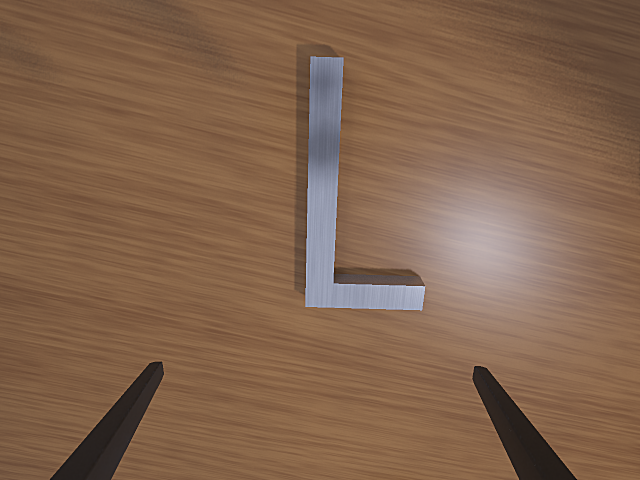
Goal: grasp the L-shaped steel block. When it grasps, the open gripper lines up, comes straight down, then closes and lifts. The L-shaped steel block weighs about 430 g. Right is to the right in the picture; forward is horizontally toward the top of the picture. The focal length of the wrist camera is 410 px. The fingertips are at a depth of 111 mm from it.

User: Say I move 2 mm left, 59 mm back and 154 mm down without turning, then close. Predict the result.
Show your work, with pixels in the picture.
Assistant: Open fingertips: [255, 294] and [380, 296]
Their height above the table: 7 mm
Way in: a finger hits the L-shaped steel block at [382, 303].
Answer: A finger hits the L-shaped steel block on the way in.

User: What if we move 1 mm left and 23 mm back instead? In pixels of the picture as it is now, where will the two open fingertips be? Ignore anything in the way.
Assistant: [168, 432] and [458, 437]

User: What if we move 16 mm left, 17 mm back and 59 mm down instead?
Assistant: [181, 311] and [381, 314]

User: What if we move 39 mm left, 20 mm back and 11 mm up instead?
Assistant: [9, 457] and [330, 462]

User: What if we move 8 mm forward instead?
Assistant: [159, 341] and [477, 346]

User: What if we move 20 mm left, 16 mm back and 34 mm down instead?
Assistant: [147, 345] and [380, 348]

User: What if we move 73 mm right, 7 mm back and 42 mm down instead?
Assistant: [403, 311] and [630, 315]

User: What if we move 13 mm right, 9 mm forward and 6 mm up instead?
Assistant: [200, 351] and [536, 356]

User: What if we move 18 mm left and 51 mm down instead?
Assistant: [165, 282] and [381, 286]
